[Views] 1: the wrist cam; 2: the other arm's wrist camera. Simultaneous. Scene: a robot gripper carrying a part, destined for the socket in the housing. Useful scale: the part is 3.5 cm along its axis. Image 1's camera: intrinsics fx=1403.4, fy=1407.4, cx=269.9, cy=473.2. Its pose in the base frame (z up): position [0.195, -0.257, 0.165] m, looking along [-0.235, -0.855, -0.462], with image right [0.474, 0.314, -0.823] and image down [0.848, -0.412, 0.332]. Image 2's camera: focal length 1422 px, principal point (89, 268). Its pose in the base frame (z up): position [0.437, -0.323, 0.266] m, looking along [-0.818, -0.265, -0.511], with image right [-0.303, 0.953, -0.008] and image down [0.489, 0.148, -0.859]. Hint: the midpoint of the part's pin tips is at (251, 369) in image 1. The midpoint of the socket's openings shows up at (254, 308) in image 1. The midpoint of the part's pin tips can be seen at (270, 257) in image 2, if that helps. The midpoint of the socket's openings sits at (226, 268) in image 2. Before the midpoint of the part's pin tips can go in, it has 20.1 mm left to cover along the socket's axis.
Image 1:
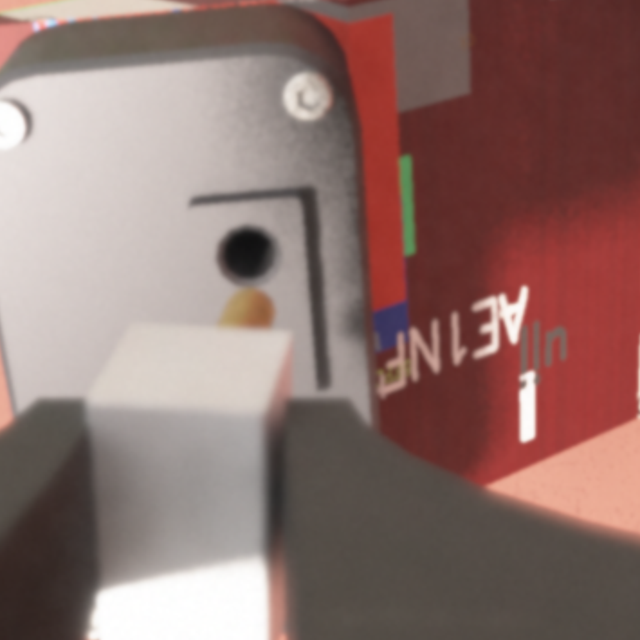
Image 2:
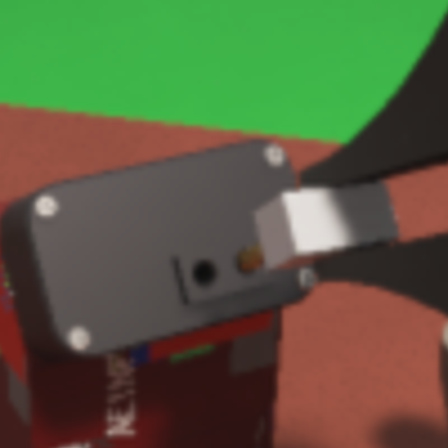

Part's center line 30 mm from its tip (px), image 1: (192, 524)
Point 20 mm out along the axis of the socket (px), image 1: (252, 384)
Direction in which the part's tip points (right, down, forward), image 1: [0.14, -0.47, 0.87]
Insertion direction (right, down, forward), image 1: [0.00, -0.47, 0.88]
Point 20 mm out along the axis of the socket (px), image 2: (264, 259)
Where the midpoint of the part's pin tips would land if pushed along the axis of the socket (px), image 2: (232, 267)
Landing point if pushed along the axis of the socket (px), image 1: (253, 294)

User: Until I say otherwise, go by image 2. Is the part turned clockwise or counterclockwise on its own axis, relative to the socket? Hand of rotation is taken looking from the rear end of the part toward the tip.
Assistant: Clockwise

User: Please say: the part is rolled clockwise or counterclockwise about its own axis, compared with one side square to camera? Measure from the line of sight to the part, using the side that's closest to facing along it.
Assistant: Clockwise

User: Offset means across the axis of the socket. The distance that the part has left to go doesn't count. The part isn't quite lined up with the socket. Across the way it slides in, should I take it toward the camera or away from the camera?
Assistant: toward

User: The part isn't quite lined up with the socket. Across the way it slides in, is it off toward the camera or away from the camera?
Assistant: away
